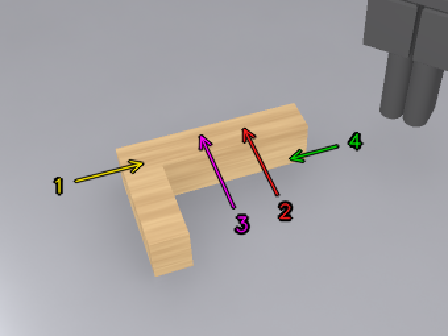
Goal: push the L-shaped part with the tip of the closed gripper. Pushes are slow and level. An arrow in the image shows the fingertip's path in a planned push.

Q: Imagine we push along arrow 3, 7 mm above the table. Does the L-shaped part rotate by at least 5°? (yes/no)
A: yes
